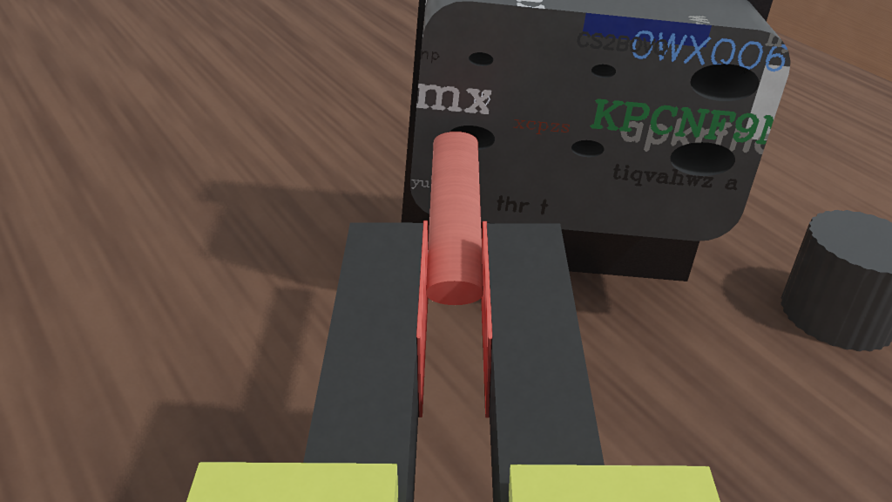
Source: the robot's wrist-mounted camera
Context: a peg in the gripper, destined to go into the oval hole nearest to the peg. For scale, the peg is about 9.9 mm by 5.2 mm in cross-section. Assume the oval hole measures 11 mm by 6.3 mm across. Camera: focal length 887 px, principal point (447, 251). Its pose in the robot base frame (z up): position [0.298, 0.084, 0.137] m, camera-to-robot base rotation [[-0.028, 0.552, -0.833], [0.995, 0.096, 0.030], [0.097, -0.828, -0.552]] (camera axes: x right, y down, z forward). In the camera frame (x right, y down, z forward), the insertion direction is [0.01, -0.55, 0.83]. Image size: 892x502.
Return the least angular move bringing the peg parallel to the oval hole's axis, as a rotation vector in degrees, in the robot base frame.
[0, 0, 0]
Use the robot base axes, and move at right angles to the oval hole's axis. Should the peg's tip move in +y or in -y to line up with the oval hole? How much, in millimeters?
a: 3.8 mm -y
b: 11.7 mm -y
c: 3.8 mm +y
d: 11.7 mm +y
c
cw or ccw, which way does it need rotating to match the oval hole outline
cw
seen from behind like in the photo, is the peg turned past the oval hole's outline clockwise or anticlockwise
anticlockwise
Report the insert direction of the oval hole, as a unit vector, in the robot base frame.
[-1.00, -0.02, 0.00]
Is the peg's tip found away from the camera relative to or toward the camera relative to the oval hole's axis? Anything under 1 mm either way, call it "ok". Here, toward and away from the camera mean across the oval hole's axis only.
toward
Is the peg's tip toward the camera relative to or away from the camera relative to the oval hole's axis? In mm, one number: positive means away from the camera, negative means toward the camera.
-2.0
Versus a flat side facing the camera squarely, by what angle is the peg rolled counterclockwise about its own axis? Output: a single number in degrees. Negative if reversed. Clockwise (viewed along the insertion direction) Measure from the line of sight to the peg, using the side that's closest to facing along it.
0
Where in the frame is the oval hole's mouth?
(471, 137)
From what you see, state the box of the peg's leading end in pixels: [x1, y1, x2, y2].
[434, 131, 477, 152]
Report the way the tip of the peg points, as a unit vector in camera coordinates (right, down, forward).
[0.01, -0.55, 0.83]
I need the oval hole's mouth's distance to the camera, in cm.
20.7 cm
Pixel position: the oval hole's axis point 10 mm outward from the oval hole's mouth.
(471, 158)
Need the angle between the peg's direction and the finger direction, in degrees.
0°
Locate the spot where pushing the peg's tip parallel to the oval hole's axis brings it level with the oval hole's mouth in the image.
(455, 130)
